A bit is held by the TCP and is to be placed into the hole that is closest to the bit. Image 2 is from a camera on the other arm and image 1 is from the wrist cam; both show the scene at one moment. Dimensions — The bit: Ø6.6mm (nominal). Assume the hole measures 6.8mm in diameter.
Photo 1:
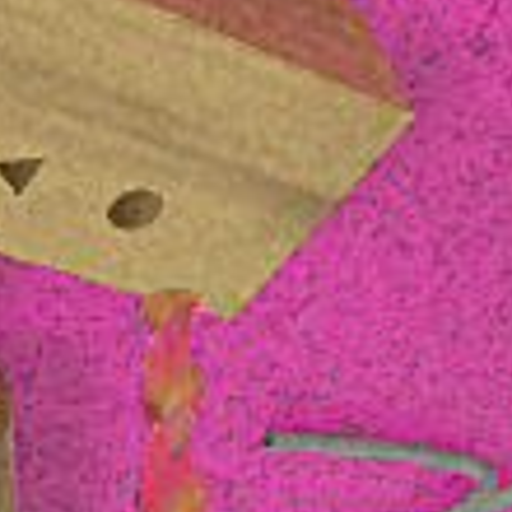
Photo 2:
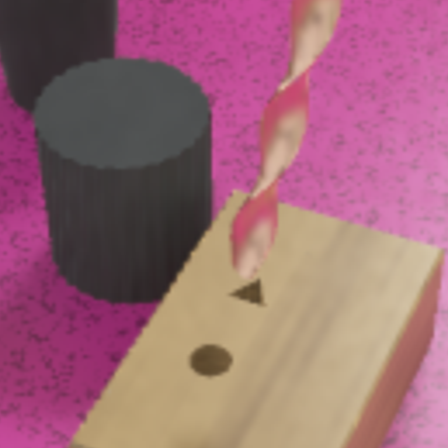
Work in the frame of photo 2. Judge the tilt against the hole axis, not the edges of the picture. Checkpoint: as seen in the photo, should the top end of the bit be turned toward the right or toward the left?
left
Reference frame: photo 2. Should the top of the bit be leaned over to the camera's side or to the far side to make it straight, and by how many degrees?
To the camera's side, 16 degrees.
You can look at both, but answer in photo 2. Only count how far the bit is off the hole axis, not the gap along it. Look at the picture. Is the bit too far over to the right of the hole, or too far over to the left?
right
